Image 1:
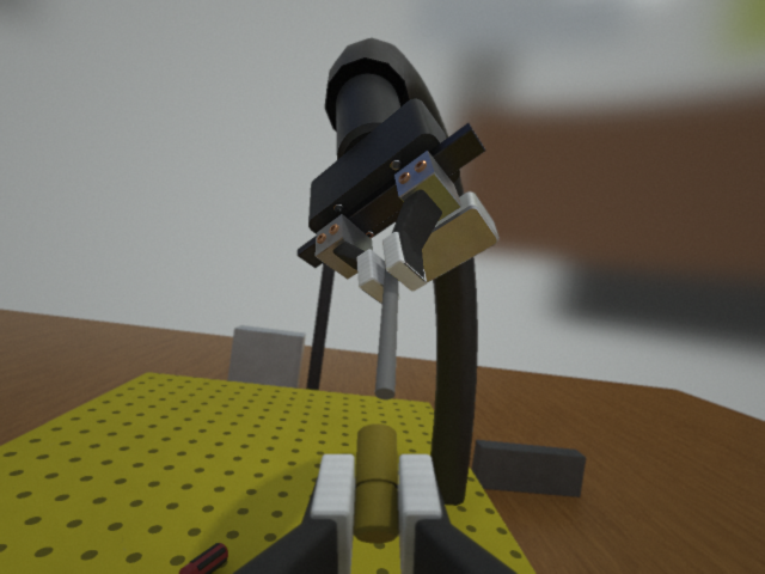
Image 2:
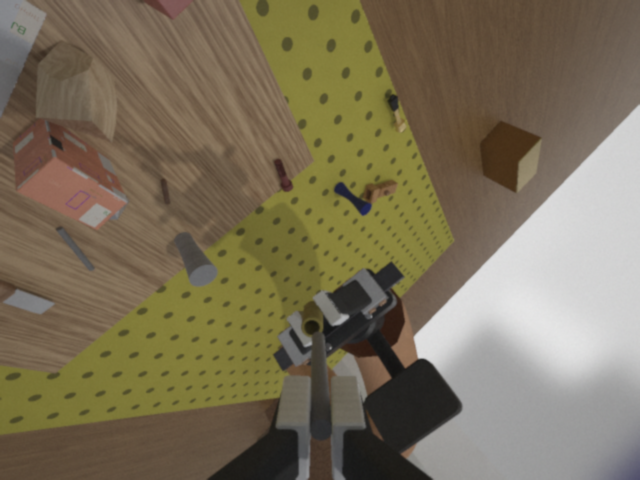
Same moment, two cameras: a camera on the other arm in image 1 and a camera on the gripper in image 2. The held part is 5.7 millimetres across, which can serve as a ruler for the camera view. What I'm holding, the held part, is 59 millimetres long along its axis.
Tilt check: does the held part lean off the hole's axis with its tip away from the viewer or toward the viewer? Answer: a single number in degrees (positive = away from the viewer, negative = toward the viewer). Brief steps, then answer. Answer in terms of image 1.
Tip at (384, 394)
50 mm back along its center line: (391, 281)
If it were straight, that would be at (383, 278)
The difference has a component of 2.7 px away from the viewer
At about 1.99 px/mm, that's 2.7 / 1.99 = 1.4 mm
Its rear end leans asin(1.4 / 50) = 2° that way, so its tip points toward the viewer
=> -2
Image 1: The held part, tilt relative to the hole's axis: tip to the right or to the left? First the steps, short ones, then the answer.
Tip at (384, 394)
50 mm back along its center line: (391, 281)
If it were straight, that would be at (383, 278)
The difference has a component of 7.4 px to the right
At about 2.63 px/mm, that's 7.4 / 2.63 = 2.8 mm
Its rear end leans asin(2.8 / 50) = 3° that way, so its tip points to the left
=> left
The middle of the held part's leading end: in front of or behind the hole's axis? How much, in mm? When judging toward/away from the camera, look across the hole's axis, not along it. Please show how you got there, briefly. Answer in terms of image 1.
Image 1: tip at (384, 394), hole at (377, 432)
Image 2: tip at (318, 338), hole at (311, 327)
Let g be the gap along the axis, d the offset away from image 1's camera, and s the offset to the right in image 1
s ≈ 2.1 mm
In image 1 it looks 10.2 mm out along the axis: 0.89 g - 0.45 d + 0.01 s = 10.2
In image 2 it looks 3.0 mm across the axis (right is positive): -0.69 d + 0.73 s = 3.0
Solving: g = 10.4 mm, d = -2.1 mm
=> 2.1 mm in front
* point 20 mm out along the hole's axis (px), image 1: (377, 370)
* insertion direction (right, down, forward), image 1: [0.00, 0.67, -0.74]
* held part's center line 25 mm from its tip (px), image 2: (318, 365)
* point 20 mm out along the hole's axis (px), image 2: (310, 347)
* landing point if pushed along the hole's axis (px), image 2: (318, 328)
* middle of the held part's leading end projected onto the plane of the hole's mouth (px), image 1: (385, 428)
